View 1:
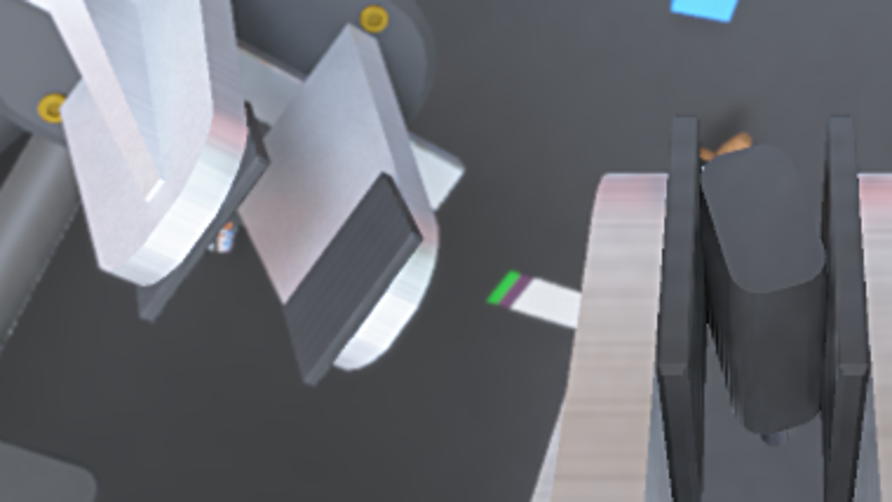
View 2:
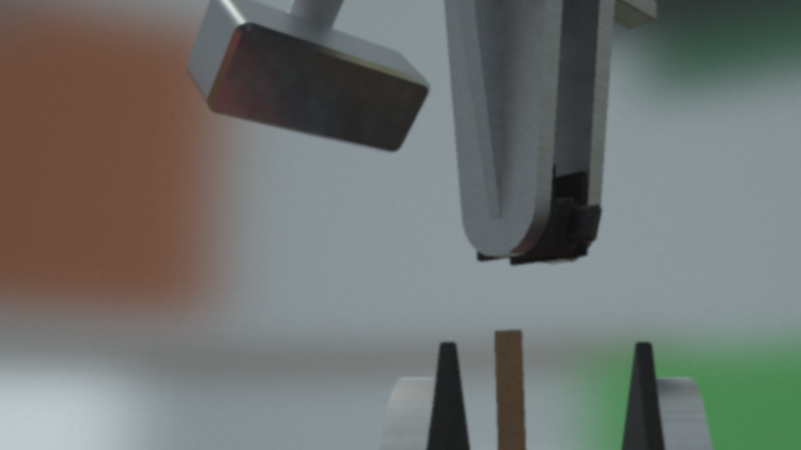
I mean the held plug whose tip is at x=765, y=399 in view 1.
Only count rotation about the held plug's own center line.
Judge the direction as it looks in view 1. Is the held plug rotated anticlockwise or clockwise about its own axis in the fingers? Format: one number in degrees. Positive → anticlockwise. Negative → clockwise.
17
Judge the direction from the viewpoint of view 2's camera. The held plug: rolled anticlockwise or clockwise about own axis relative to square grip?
clockwise
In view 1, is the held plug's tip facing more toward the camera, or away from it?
away
